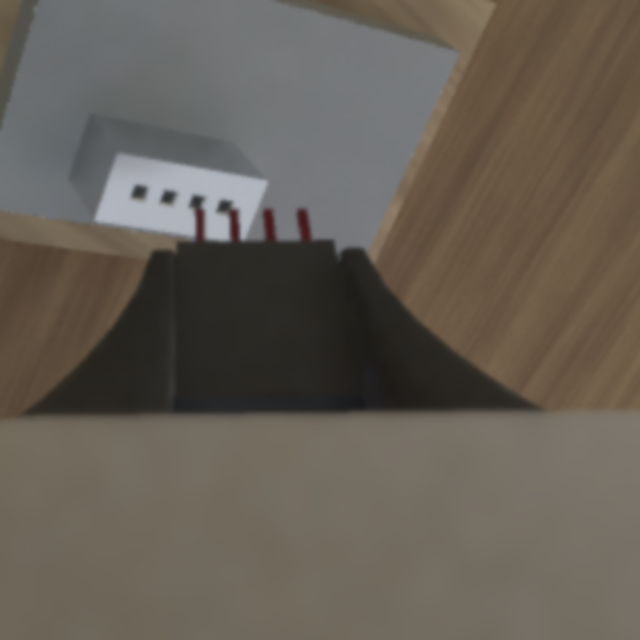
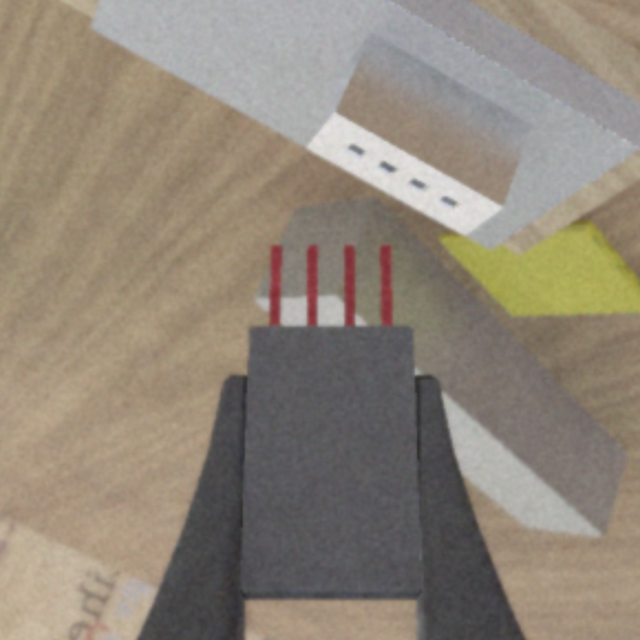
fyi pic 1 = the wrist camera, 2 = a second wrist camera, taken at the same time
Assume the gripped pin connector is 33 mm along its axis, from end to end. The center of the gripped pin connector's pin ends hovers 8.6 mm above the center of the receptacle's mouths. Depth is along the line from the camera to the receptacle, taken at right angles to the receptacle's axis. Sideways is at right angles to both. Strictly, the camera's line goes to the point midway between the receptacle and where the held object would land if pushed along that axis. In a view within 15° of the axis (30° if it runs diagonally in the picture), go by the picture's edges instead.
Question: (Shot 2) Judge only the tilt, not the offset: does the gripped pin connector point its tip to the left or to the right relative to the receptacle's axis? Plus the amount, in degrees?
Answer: 21 deg left
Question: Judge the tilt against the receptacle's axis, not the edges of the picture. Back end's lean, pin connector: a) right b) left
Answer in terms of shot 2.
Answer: a
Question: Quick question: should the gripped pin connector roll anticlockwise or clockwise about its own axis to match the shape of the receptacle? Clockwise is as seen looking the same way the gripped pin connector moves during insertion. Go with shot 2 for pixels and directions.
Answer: clockwise
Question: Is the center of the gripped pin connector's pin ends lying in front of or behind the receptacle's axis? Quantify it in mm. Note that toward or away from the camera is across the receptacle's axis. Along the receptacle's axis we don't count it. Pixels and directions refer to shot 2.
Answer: 2.9 mm behind
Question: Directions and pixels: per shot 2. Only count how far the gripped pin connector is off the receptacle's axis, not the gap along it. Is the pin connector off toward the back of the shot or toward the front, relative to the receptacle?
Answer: Toward the back
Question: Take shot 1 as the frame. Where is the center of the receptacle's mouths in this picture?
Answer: (183, 200)
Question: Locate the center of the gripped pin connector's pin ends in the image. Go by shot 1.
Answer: (250, 212)
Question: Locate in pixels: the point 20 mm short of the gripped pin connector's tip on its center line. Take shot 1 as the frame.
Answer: (260, 323)
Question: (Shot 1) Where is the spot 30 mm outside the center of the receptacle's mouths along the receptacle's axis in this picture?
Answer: (302, 358)
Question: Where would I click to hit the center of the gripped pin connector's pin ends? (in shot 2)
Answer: (331, 247)
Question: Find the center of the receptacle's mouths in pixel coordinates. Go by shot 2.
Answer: (402, 177)
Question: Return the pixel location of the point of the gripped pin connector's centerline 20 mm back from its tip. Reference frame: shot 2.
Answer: (331, 448)
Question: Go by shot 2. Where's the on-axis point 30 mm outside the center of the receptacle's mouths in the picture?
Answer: (288, 455)
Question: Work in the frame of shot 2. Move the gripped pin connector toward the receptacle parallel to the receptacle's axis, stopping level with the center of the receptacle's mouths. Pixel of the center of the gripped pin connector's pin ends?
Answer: (361, 176)
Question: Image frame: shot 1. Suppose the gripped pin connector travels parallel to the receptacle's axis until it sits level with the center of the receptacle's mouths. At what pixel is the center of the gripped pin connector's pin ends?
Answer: (219, 175)
